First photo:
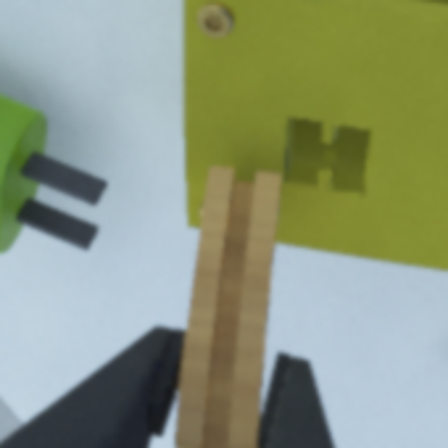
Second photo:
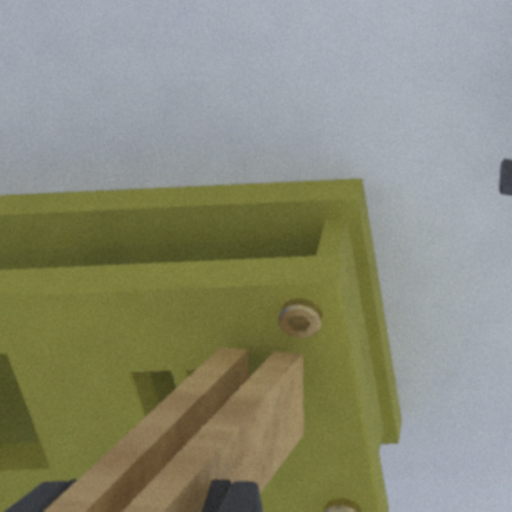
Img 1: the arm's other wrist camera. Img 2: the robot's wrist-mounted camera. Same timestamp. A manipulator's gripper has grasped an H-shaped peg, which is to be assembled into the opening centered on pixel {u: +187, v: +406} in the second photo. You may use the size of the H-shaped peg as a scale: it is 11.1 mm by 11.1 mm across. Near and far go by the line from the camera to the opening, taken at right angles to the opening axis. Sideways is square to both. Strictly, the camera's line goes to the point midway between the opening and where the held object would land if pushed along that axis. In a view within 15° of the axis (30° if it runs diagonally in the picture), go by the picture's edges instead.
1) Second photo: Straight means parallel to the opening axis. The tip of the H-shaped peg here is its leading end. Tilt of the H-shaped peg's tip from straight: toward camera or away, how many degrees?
Away, 16°
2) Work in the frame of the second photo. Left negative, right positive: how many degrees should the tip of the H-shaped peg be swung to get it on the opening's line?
-14°
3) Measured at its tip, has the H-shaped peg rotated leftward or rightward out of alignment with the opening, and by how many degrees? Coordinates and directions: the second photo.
Rightward, 14°
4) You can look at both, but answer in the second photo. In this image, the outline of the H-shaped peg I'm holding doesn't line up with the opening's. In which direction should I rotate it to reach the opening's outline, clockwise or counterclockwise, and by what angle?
Counterclockwise, 3°.
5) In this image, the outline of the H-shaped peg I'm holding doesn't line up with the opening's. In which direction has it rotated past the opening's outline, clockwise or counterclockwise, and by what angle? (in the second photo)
Clockwise, 3°.
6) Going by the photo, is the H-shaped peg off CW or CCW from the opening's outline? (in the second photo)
It's off 3° CW.
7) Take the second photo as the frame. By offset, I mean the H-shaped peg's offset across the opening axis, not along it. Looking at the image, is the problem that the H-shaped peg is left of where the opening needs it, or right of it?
It's right of it.
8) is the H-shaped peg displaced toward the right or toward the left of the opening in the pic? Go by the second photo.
toward the right
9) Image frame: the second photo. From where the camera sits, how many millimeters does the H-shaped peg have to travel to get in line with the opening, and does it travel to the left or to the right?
8.7 mm, to the left
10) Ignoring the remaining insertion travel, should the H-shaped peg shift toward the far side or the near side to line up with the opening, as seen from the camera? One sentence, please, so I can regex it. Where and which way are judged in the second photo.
It should shift toward the far side.
